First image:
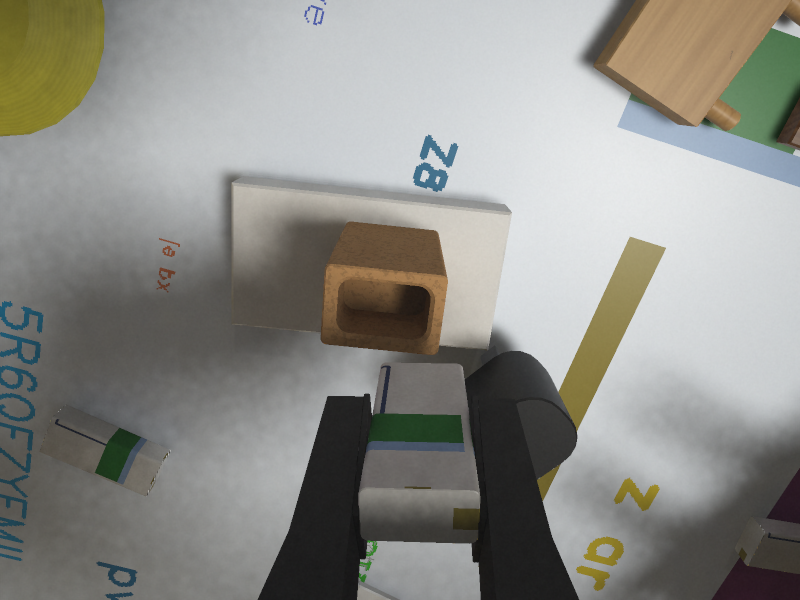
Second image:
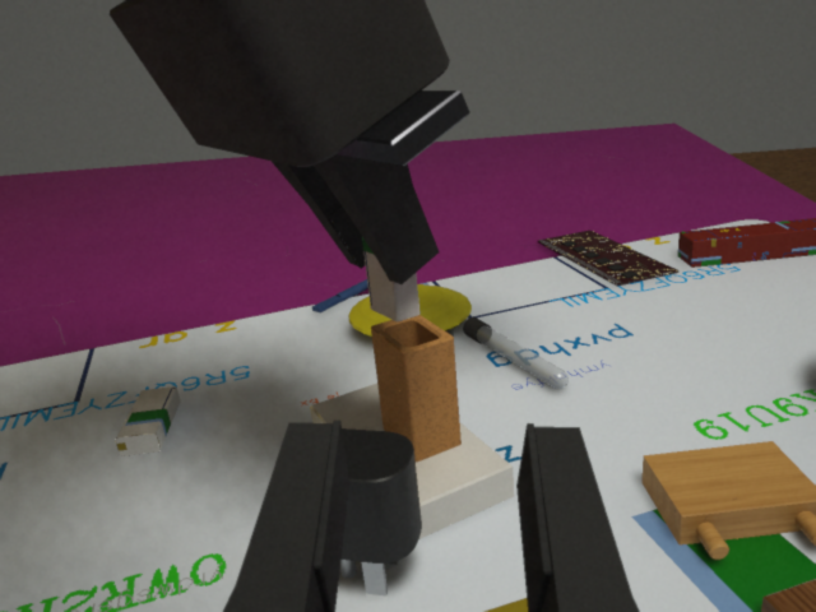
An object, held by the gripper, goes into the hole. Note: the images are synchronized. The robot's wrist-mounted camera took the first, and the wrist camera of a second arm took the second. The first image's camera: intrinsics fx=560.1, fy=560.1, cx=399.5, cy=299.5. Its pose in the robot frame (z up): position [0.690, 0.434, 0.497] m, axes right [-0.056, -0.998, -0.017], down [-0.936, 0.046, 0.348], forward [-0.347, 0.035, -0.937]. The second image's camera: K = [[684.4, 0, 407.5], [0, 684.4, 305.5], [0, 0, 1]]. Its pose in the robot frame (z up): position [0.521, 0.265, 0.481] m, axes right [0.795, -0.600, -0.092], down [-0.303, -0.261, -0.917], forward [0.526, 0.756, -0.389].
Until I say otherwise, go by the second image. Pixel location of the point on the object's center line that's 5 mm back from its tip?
(393, 297)

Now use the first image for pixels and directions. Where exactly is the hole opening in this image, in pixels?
(382, 311)

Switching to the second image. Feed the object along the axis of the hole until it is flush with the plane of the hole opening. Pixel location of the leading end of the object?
(399, 349)

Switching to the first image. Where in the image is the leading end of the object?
(421, 382)

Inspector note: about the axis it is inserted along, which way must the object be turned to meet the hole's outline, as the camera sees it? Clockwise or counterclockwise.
clockwise

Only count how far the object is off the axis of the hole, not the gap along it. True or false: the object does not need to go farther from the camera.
True

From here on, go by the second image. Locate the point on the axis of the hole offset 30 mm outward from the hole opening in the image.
(402, 249)

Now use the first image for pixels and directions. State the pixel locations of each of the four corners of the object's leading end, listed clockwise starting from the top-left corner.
(380, 362), (463, 363), (461, 403), (381, 401)

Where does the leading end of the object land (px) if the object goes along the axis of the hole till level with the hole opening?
(420, 354)

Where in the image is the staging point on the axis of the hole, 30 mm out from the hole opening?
(374, 374)

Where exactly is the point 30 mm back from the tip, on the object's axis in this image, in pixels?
(419, 472)

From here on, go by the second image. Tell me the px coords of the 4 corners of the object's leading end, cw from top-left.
(369, 308), (392, 301), (421, 314), (397, 322)

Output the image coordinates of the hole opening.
(410, 331)

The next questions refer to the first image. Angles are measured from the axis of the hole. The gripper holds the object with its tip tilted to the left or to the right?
The tip is tilted to the right.

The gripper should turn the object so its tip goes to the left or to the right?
So the tip goes to the left.

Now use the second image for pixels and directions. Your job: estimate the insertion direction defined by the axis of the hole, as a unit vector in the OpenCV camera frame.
[0.09, 0.92, 0.39]

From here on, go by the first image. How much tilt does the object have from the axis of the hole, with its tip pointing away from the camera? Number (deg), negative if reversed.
+1

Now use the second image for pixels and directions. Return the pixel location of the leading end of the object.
(394, 311)

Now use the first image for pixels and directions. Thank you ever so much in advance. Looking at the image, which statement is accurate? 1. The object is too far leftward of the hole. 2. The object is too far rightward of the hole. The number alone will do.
2
